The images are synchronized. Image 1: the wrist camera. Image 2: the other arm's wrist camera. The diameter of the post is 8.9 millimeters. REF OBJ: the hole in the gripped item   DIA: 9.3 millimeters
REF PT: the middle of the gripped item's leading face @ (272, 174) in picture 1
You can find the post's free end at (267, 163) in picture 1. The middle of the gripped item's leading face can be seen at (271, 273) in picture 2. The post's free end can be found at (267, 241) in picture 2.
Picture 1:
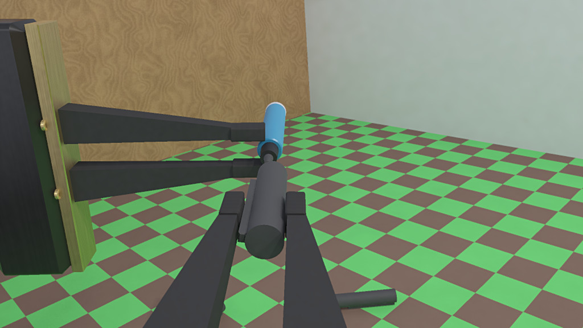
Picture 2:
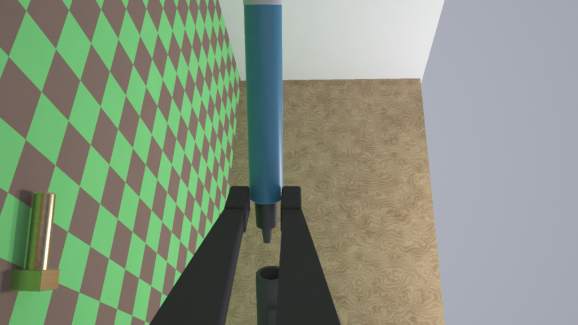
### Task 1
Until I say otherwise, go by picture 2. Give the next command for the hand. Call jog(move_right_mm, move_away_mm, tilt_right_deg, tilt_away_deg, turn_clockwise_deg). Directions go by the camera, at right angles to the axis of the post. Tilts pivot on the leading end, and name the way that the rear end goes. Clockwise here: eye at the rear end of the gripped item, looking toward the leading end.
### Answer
jog(-1.4, -2.9, 0, 0, 0)
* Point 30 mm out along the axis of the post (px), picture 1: (263, 191)
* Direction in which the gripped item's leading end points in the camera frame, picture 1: [0.01, -0.36, 0.93]
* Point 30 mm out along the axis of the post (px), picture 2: (268, 308)
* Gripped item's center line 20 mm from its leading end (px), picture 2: (272, 315)
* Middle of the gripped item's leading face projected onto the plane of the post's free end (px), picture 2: (270, 238)
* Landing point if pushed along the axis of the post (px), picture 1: (274, 161)
